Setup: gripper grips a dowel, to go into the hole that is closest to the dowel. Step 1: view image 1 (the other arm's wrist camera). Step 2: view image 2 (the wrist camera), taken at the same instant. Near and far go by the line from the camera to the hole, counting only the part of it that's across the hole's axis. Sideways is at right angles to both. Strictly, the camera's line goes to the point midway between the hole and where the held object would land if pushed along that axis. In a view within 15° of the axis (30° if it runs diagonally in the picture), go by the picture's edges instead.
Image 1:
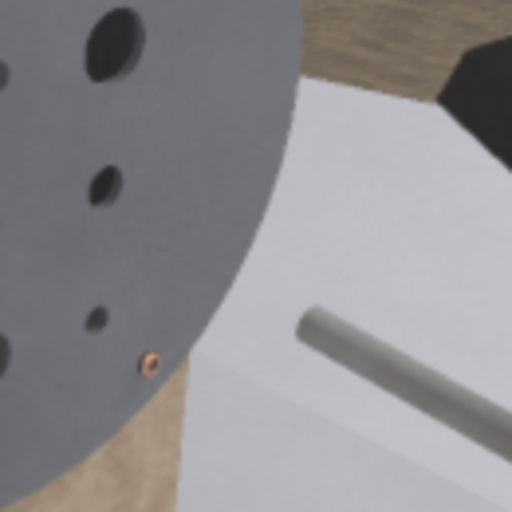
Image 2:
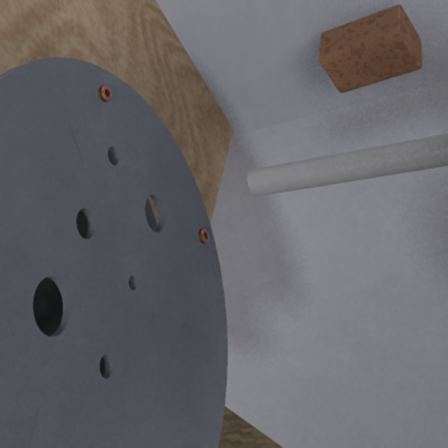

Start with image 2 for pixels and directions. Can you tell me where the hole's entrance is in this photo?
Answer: (85, 223)

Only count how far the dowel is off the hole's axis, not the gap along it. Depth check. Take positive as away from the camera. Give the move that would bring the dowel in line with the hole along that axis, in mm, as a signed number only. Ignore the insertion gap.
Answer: -3.5

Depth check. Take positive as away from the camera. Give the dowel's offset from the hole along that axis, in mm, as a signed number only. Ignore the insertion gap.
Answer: +3.5

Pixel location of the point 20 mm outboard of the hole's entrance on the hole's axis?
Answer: (159, 213)

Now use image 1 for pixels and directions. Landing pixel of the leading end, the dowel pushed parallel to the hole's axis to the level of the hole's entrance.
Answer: (103, 217)

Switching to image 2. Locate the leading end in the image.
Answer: (252, 183)

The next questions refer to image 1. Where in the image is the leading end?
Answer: (310, 324)

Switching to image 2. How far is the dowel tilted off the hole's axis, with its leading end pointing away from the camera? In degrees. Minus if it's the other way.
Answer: -2

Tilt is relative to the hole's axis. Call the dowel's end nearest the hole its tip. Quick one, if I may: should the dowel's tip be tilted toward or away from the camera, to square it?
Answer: Away

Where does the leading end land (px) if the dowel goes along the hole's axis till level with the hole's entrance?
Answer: (92, 208)

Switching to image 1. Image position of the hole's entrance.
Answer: (105, 188)

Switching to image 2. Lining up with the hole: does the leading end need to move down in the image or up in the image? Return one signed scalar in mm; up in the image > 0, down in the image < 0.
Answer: -3.3

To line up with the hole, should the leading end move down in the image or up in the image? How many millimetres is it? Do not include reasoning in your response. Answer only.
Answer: 3.3 mm down

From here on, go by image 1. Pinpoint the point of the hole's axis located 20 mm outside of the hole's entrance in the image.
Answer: (202, 236)

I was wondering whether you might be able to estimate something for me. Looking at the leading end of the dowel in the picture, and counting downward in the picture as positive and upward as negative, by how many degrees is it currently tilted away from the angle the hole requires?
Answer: -2°

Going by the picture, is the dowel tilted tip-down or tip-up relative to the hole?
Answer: tip-up
